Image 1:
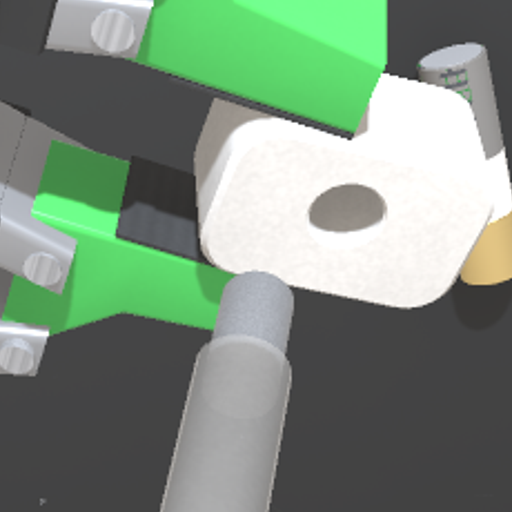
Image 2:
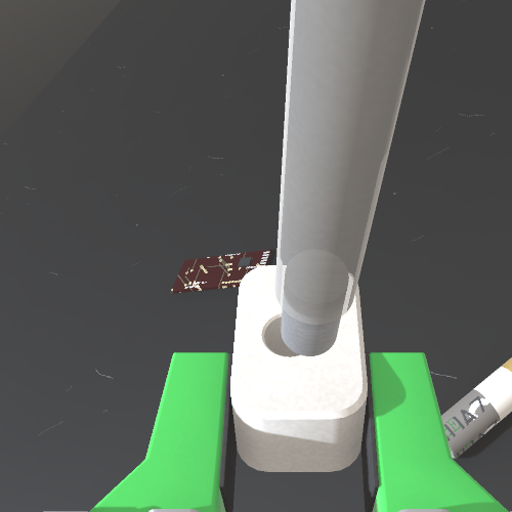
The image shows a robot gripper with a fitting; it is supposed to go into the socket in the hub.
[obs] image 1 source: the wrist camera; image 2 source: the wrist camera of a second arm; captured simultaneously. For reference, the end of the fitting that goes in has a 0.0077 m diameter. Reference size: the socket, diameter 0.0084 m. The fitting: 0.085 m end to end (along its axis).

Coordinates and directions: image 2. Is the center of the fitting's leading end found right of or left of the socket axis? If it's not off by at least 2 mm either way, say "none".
right
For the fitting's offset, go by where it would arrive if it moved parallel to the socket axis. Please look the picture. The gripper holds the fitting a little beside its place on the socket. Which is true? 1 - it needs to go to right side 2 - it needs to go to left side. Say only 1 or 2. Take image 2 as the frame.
2
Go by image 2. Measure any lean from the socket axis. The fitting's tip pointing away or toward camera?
away
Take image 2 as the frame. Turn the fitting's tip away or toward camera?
toward
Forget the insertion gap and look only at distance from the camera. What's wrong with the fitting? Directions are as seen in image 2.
Too close to the camera.
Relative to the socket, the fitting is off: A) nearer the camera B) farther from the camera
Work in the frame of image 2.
A
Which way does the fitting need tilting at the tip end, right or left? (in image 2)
Right
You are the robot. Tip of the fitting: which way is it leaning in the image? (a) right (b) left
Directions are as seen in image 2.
b
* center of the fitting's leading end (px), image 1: [258, 297]
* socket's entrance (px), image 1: [346, 217]
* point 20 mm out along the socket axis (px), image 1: [368, 338]
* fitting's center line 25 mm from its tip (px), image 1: [223, 469]
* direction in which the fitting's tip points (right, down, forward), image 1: [0.18, -0.75, 0.64]
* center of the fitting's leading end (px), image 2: [308, 331]
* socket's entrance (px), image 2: [290, 333]
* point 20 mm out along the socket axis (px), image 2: [289, 244]
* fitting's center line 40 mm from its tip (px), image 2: [339, 124]
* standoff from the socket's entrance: 13.7 mm
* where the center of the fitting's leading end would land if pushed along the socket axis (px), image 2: [307, 389]
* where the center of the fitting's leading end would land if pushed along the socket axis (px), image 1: [249, 216]
